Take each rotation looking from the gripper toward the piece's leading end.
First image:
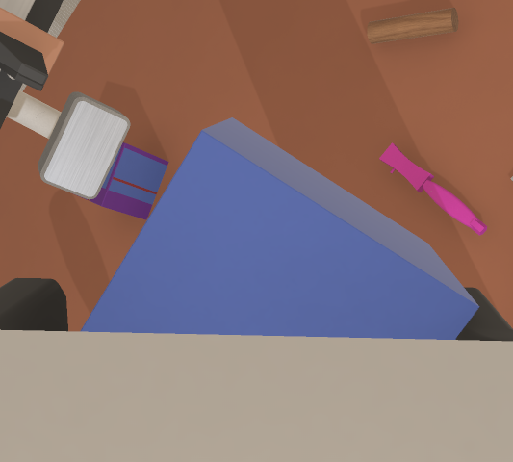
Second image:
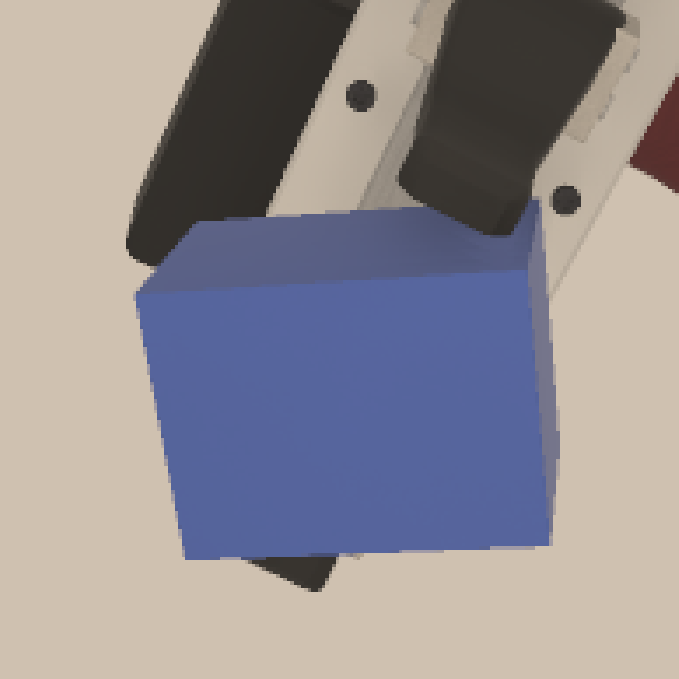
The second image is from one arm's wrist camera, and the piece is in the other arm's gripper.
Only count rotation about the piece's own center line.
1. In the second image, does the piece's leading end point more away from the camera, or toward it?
toward
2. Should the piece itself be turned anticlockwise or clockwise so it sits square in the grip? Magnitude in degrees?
31.8 deg anticlockwise
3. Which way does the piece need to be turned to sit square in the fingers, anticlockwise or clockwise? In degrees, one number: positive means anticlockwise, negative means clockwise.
31.8
